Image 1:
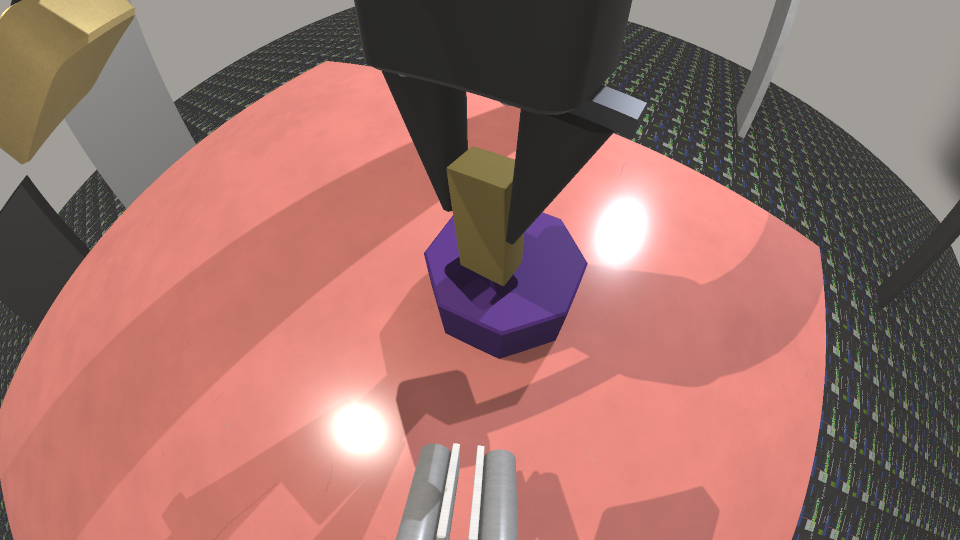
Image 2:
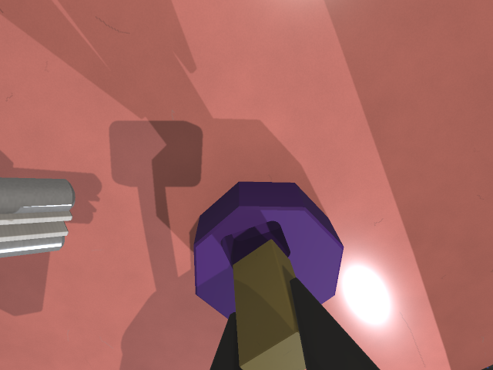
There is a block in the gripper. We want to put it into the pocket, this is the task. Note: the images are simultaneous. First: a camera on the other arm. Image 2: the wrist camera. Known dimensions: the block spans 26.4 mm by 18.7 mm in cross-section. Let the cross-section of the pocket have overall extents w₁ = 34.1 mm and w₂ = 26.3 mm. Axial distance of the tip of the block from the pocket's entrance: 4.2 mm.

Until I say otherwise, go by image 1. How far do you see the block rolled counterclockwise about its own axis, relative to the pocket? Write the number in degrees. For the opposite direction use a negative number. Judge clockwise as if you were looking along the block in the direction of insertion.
+16

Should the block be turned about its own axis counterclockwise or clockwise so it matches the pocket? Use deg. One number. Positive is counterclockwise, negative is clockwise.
-16

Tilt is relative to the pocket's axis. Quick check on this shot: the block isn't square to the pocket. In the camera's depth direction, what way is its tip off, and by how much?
Toward the camera, 2°

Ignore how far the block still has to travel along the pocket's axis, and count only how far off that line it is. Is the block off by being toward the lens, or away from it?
Away from the lens, 5.1 mm.

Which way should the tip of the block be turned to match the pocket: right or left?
Left

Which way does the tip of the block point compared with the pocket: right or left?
Right
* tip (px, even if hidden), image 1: (491, 263)
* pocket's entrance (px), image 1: (480, 276)
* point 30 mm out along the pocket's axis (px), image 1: (479, 238)
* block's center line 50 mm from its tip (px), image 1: (488, 186)
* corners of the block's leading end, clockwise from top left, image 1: (480, 242), (521, 261), (503, 286), (460, 264)
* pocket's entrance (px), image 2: (255, 248)
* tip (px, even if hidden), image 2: (261, 263)
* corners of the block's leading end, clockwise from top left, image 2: (232, 265), (271, 239), (289, 260), (252, 285)
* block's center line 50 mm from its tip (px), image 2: (277, 338)
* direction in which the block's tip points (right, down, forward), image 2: [-0.08, -0.38, 0.92]
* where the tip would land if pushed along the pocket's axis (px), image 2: (261, 258)
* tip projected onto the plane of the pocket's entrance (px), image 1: (491, 267)

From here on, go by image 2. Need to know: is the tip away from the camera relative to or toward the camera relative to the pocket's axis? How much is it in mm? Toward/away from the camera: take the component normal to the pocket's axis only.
away, 7.2 mm
